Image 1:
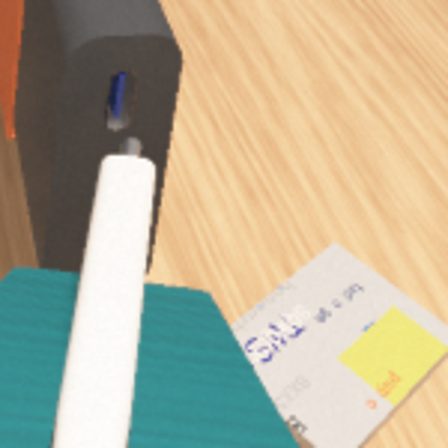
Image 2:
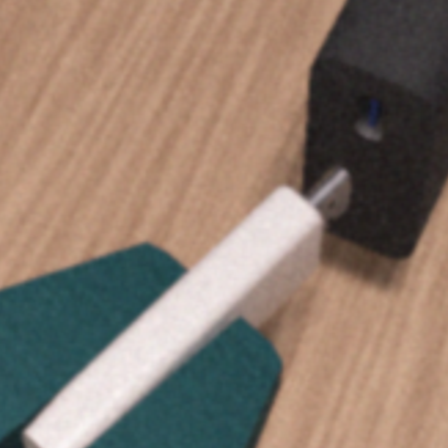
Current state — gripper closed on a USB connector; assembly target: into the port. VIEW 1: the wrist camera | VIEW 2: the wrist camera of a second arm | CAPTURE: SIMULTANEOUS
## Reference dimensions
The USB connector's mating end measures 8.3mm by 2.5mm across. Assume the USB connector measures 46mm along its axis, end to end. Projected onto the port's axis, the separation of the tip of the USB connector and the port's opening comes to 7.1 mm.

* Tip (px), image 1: [128, 165]
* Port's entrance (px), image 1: [120, 100]
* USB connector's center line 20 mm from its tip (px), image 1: [110, 291]
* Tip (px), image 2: [342, 186]
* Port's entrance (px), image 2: [370, 118]
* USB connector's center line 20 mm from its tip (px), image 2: [219, 304]
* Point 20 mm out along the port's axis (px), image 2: [295, 265]
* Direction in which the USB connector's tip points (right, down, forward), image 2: [0.69, -0.59, 0.42]
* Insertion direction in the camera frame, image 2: [0.44, -0.75, 0.50]
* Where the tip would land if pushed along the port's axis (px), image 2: [367, 136]
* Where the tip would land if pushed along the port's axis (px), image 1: [116, 127]

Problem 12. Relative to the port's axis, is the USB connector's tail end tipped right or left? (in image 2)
Left

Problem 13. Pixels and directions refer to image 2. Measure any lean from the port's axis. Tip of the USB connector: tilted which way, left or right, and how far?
18° to the right

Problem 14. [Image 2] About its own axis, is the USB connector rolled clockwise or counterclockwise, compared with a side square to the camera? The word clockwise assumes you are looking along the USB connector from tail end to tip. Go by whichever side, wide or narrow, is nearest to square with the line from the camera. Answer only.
Counterclockwise

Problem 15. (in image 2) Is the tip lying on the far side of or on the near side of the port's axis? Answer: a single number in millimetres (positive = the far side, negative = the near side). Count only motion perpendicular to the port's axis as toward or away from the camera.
4

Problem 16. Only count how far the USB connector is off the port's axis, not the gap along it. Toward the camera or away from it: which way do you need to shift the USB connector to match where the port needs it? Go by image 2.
Toward
